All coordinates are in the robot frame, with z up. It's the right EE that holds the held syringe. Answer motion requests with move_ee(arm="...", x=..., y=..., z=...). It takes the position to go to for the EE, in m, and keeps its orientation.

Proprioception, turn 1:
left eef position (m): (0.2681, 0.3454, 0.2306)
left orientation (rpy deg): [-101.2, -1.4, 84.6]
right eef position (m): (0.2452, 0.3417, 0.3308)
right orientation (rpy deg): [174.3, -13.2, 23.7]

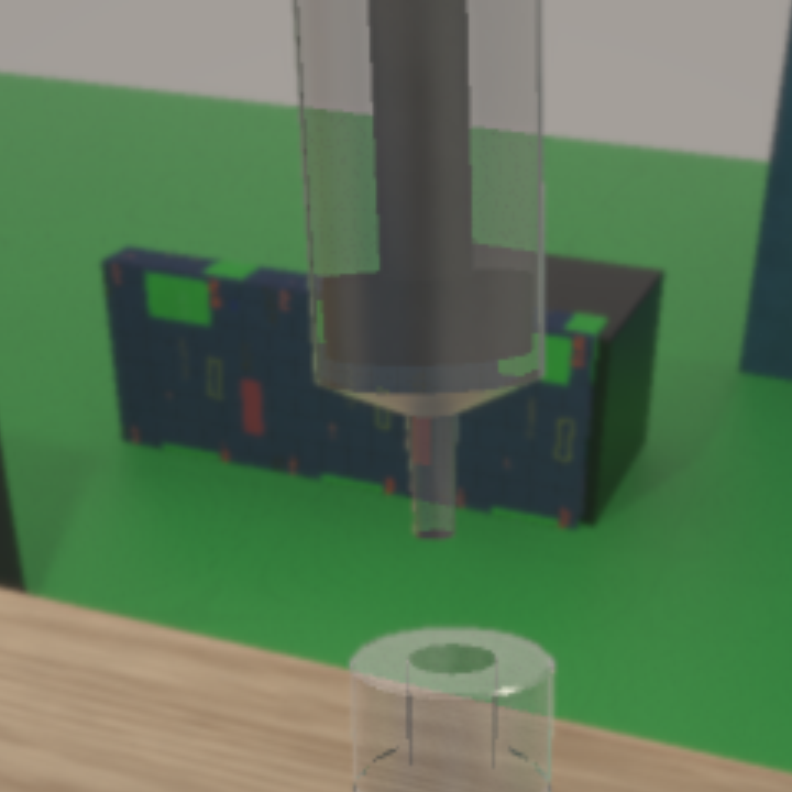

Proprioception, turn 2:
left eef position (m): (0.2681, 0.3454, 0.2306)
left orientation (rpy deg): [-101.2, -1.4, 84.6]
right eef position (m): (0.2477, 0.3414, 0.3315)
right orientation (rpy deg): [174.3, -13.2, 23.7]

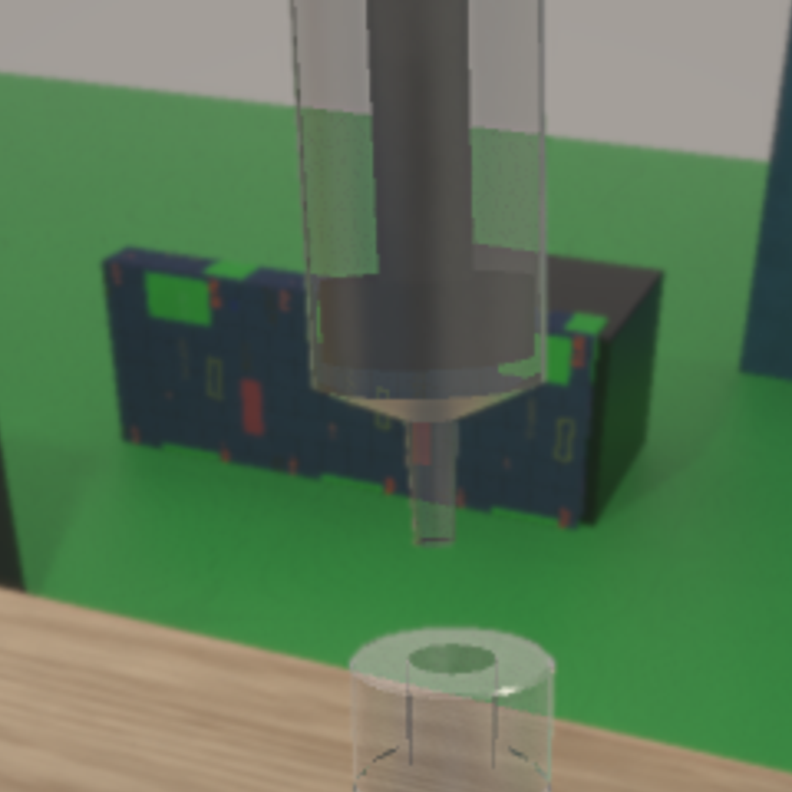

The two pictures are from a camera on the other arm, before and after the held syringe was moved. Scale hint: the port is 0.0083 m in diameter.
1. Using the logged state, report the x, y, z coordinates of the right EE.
(0.2477, 0.3414, 0.3315)

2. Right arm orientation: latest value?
[174.3, -13.2, 23.7]

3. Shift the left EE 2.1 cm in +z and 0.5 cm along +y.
move_ee(arm="left", x=0.2681, y=0.3504, z=0.2516)
